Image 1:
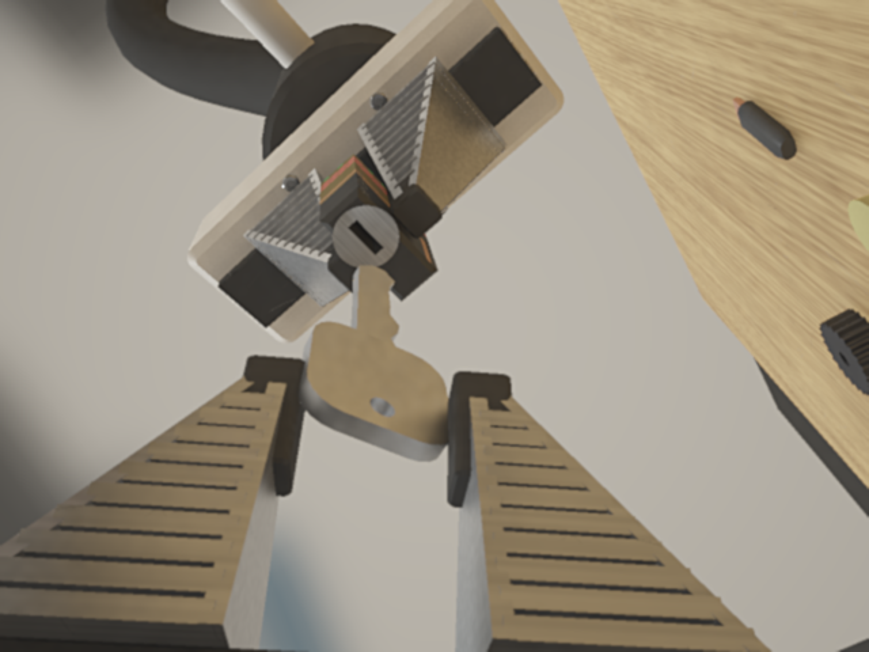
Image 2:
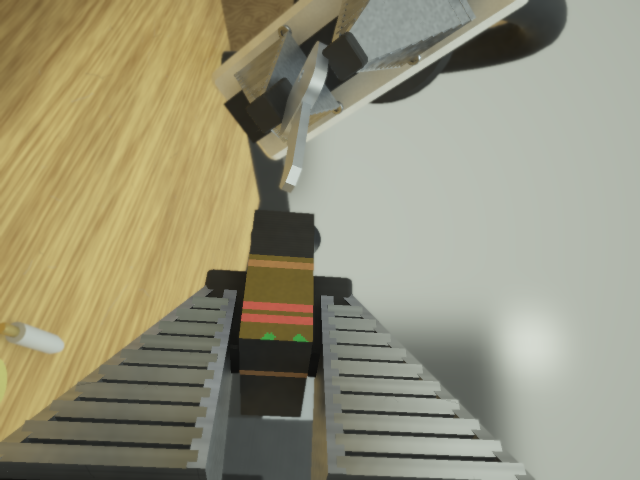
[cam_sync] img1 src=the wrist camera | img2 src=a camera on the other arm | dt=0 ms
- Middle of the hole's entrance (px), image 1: (366, 237)
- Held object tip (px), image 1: (376, 273)
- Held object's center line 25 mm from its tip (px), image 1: (376, 336)
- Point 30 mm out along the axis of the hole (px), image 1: (373, 294)
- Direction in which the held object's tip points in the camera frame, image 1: [-0.07, -0.49, 0.87]
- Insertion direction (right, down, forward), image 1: [-0.13, -0.45, 0.88]
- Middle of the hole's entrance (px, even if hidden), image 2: (285, 239)
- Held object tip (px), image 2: (288, 187)
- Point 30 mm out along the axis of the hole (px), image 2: (291, 149)
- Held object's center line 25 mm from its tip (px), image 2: (298, 124)
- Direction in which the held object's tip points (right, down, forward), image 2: [-0.07, 0.73, -0.68]
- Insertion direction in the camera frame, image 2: [0.00, 0.73, -0.68]
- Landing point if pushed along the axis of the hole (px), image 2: (284, 244)
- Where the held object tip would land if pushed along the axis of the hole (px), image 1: (371, 241)
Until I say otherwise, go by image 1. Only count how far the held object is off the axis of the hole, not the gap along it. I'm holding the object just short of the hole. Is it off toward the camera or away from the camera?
It's off away from the camera.
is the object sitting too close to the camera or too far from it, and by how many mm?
too far from the camera, 1 mm
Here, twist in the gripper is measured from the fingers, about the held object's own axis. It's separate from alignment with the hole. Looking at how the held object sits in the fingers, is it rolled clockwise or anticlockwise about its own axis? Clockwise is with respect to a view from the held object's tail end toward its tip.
Clockwise
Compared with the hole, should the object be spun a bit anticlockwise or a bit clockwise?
clockwise
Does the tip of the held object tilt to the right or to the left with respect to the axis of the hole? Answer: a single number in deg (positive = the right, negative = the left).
+3
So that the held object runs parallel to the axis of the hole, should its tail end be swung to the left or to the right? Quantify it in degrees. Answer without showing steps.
3° right
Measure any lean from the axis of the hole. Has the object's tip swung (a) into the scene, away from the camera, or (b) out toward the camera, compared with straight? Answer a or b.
b
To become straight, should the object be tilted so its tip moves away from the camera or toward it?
It should be tilted so its tip moves away from the camera.
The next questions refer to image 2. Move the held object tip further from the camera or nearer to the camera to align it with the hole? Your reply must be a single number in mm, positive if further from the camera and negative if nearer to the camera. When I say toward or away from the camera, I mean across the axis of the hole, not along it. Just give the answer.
-2
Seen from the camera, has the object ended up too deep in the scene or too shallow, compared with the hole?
Too deep
